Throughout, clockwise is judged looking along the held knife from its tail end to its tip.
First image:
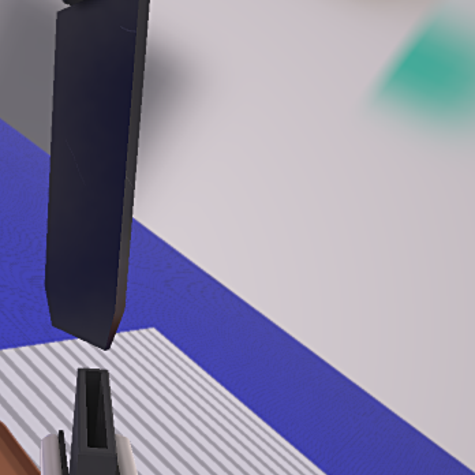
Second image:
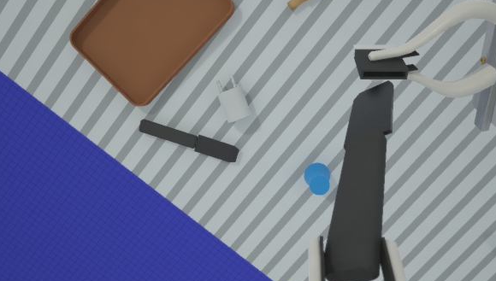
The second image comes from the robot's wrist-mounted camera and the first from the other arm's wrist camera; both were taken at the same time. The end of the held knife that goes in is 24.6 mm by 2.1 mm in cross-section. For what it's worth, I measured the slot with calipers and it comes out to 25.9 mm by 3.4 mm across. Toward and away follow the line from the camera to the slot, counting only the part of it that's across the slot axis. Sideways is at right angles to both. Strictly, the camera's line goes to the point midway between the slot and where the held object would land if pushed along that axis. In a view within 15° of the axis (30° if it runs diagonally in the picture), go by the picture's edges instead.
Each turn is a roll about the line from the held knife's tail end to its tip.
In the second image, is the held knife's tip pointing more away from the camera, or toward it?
Away

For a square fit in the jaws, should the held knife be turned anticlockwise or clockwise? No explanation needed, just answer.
Clockwise

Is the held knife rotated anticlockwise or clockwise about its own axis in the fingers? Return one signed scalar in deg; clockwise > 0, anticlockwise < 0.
-31.8
